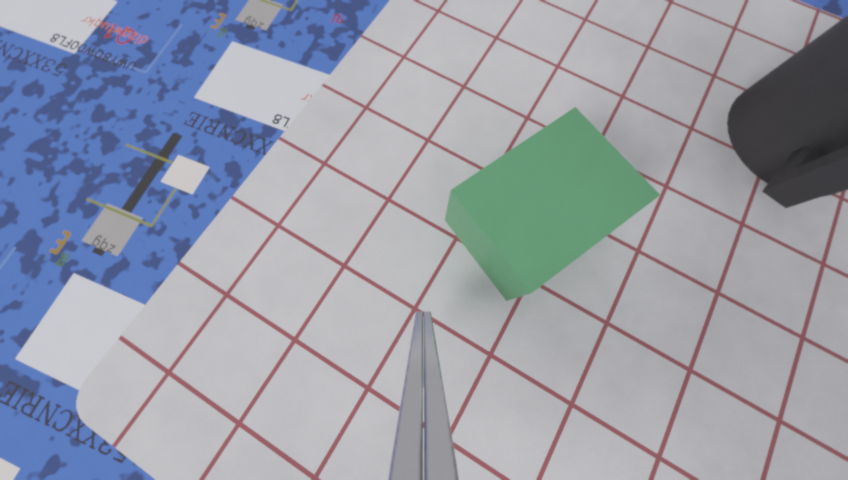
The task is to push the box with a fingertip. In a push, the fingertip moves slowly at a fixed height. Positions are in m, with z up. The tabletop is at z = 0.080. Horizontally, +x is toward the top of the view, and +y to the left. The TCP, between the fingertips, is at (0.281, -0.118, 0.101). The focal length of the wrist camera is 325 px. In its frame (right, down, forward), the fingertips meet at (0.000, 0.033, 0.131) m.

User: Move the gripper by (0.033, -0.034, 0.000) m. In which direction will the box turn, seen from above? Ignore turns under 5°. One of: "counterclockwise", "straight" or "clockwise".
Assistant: straight

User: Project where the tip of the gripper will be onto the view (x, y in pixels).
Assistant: (503, 243)

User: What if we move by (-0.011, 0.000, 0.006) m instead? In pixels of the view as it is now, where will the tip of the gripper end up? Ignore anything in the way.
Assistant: (423, 352)
